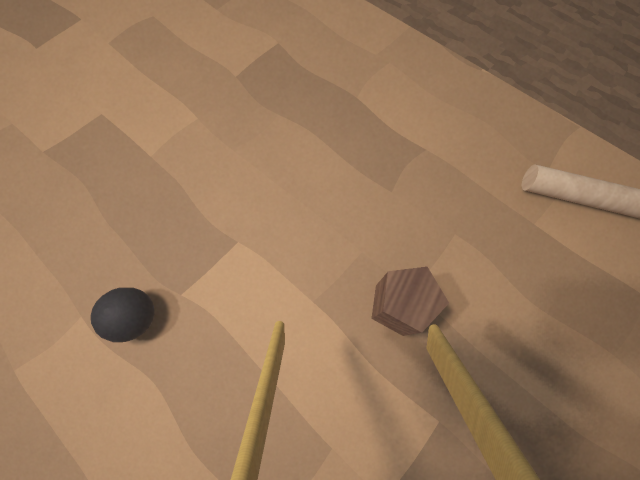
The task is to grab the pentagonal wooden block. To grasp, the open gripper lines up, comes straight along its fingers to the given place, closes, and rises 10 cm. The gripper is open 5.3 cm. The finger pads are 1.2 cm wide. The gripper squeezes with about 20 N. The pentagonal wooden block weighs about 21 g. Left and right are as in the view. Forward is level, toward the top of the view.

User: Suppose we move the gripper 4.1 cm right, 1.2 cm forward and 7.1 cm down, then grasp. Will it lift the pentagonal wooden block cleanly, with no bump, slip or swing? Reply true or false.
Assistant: true
